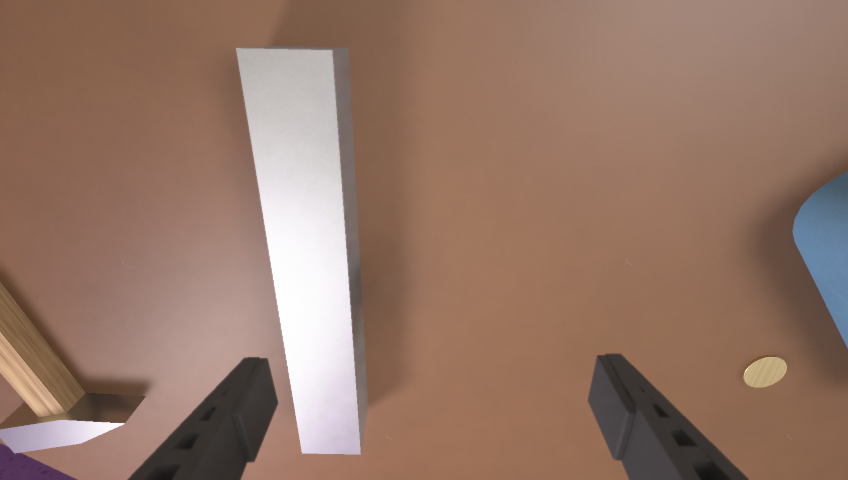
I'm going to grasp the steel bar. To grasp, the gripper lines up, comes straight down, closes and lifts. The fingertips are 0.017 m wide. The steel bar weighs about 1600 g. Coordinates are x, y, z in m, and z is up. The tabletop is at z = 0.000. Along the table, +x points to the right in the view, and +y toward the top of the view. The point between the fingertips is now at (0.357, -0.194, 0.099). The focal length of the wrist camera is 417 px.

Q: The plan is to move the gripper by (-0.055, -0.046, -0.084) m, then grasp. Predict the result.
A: It swings in the fingers, since they grip too far from its center of mass.

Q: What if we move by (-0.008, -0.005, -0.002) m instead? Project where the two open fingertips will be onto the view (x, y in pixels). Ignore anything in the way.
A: (250, 387) and (557, 384)

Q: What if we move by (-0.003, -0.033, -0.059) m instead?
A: (322, 338) and (523, 336)

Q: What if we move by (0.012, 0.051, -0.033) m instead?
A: (322, 171) and (623, 166)

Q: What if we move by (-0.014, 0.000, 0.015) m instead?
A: (198, 425) and (557, 422)

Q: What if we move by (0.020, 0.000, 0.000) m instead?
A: (343, 380) and (662, 378)

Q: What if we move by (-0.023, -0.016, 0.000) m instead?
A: (206, 419) and (505, 417)

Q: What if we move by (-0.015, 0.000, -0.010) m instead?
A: (235, 355) and (529, 352)
